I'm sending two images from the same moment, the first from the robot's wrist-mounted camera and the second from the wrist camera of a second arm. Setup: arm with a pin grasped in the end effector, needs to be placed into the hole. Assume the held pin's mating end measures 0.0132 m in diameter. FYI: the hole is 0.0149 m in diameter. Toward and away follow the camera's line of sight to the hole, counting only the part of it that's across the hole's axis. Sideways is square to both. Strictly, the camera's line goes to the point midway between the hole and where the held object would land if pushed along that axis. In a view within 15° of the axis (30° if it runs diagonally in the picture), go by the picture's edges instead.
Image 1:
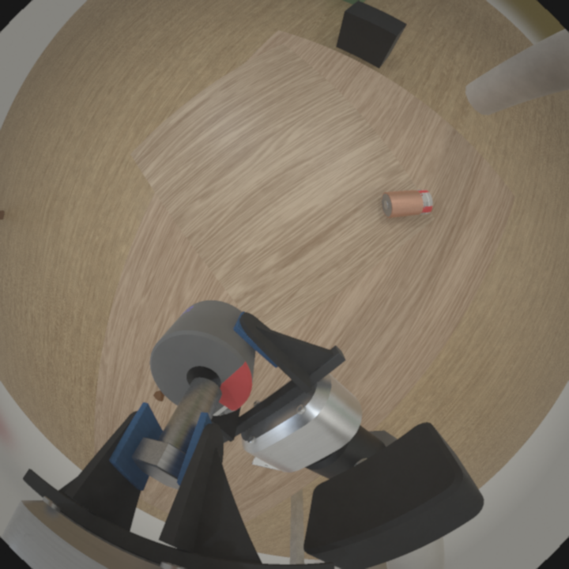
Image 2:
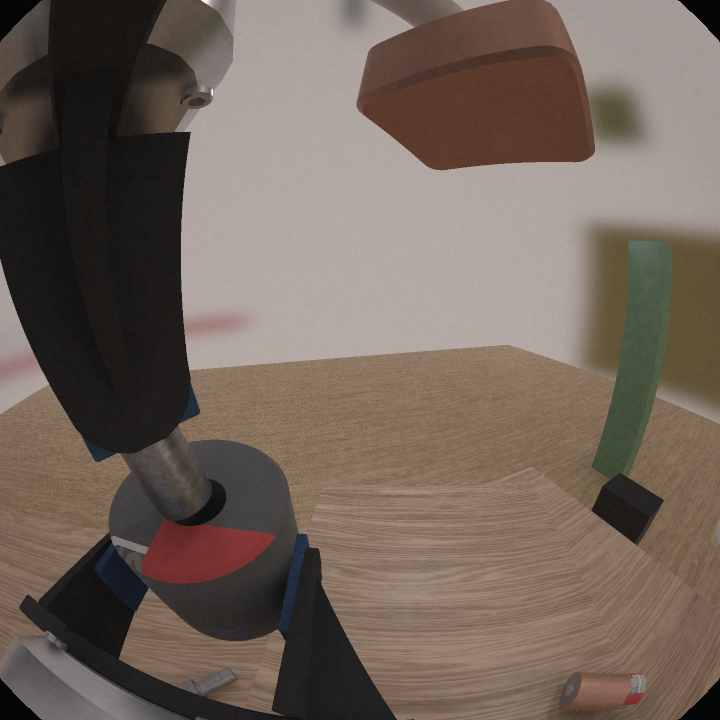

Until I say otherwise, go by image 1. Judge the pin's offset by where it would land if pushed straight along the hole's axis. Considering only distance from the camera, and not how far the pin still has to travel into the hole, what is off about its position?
It is too far from the camera

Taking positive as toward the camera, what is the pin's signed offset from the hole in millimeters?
-1 mm

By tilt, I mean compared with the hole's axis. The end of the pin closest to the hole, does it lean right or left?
It leans right.

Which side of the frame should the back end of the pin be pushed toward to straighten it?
Right

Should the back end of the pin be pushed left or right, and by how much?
Right, 6°

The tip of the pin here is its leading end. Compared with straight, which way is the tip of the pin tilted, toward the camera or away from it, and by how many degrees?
Toward the camera, 11°

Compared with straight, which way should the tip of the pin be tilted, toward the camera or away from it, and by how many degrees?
Away from the camera, 11°

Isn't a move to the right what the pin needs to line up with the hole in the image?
No

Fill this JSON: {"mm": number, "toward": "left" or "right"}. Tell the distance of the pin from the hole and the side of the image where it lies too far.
{"mm": 2, "toward": "right"}
